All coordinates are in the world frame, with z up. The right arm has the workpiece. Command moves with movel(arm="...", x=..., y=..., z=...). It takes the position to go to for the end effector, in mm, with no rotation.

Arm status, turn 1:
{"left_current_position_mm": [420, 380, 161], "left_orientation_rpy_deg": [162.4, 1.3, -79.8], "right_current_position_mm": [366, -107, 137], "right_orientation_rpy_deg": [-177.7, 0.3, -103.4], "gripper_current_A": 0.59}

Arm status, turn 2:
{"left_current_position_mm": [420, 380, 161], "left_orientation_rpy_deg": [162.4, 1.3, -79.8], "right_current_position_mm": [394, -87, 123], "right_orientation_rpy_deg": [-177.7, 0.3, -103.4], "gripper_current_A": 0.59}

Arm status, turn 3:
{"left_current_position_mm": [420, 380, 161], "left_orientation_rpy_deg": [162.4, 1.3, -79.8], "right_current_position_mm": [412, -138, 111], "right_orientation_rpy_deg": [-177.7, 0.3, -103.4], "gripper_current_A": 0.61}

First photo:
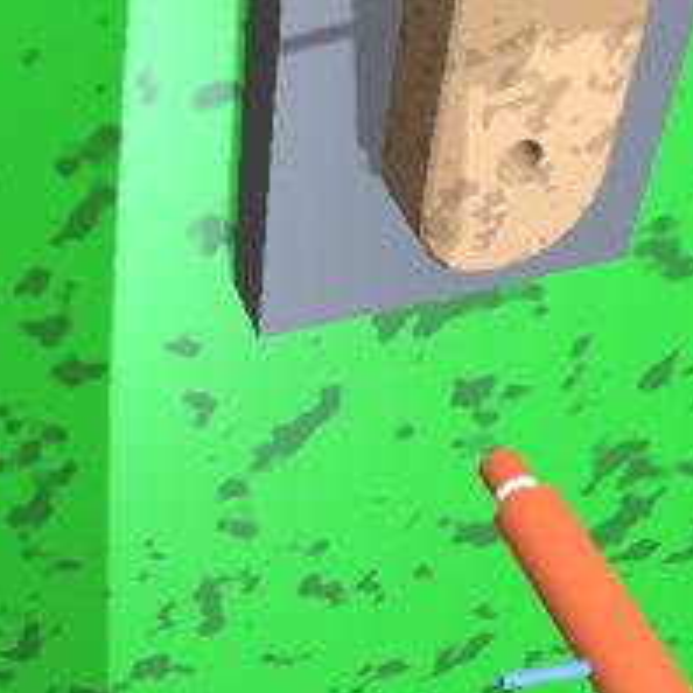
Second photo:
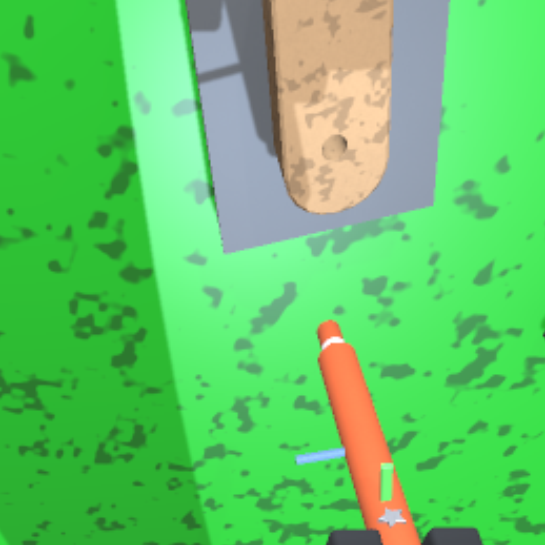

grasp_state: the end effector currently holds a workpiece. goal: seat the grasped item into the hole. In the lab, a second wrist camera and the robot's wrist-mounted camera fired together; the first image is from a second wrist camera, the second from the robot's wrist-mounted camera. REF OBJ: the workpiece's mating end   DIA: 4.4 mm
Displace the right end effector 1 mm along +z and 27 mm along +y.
movel(arm="right", x=412, y=-111, z=112)
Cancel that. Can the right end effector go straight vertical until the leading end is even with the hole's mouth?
movel(arm="right", x=412, y=-138, z=87)
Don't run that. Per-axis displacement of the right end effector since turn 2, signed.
[18, -51, -12]
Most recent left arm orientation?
[162.4, 1.3, -79.8]
